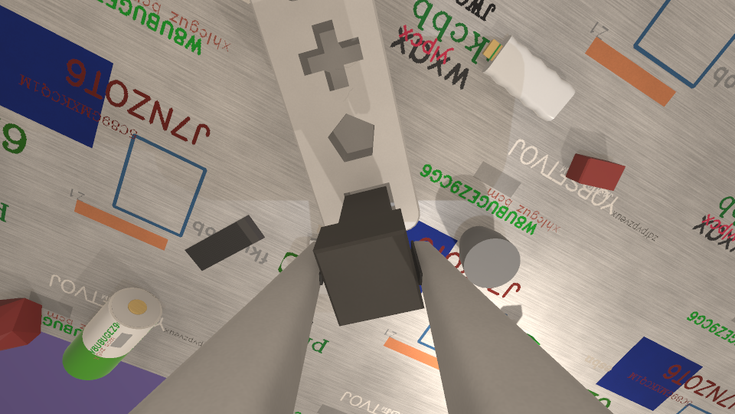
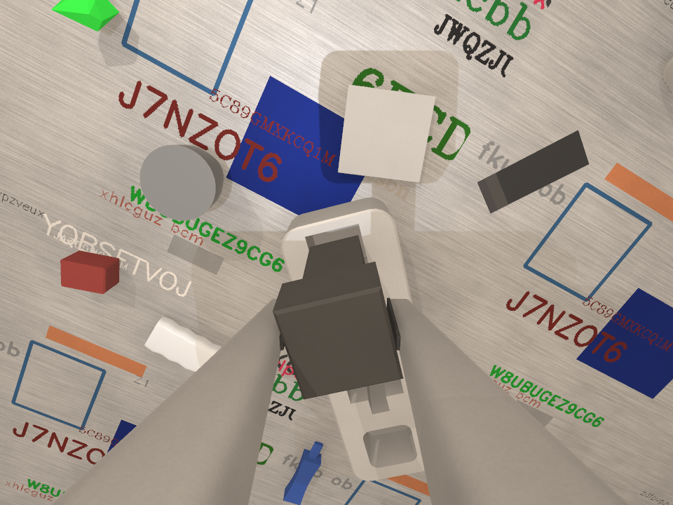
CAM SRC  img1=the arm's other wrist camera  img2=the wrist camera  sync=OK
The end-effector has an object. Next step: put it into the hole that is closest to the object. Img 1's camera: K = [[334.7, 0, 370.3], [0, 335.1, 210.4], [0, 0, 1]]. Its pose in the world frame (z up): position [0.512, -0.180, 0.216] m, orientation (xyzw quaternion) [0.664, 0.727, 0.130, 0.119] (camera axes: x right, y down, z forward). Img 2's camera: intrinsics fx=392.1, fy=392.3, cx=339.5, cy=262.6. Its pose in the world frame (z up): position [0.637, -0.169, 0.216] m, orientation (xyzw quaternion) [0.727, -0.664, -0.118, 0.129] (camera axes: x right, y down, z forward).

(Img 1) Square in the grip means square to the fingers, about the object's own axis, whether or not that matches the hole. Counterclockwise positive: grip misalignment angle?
+14°
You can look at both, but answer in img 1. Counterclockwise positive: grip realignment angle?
-14°
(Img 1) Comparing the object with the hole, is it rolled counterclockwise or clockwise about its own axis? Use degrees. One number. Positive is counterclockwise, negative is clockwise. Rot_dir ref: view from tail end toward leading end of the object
0
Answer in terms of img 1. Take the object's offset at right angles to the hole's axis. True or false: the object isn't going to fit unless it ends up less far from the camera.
False
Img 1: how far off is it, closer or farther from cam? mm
closer, 2 mm
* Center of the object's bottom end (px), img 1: [370, 210]
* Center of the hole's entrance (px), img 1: [372, 209]
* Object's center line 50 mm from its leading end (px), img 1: [370, 253]
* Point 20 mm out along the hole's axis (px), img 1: [372, 223]
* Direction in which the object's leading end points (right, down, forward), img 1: [0.00, -0.35, 0.94]
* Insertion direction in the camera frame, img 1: [0.00, -0.35, 0.94]
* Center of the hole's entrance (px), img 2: [338, 255]
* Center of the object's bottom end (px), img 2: [340, 263]
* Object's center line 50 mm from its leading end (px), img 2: [340, 314]
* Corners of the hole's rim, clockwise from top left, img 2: [304, 236], [358, 223], [370, 273], [319, 286]
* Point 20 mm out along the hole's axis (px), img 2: [338, 271]
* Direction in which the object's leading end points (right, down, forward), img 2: [0.00, -0.35, 0.94]
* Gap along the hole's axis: 6 mm
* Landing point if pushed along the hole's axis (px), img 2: [340, 259]
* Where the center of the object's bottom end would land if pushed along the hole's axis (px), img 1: [370, 206]
